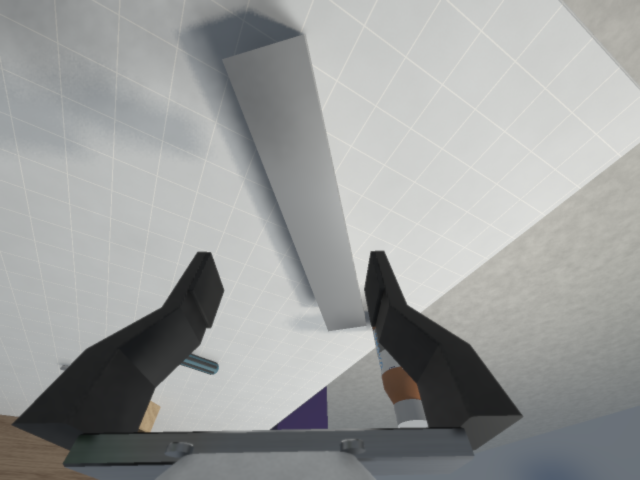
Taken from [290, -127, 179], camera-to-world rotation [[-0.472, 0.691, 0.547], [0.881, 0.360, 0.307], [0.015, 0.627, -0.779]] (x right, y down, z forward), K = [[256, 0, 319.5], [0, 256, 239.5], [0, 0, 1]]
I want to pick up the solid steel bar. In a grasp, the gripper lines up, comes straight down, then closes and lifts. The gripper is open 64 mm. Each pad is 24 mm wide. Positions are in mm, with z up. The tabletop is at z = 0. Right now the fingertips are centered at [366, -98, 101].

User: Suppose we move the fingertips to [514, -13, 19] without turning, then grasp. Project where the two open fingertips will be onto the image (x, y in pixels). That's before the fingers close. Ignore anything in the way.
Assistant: [283, 326] and [341, 326]

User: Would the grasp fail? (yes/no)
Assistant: yes

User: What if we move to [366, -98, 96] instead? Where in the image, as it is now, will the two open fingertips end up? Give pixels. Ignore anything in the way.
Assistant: [222, 263] and [364, 262]

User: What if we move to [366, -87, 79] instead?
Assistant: [254, 248] and [378, 247]

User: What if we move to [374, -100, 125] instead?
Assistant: [190, 329] and [360, 328]

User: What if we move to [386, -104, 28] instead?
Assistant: [234, 211] and [326, 211]

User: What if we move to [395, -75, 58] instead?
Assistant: [262, 263] and [360, 262]

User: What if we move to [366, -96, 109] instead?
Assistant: [218, 287] and [374, 286]

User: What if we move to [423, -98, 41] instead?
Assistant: [222, 261] and [309, 261]
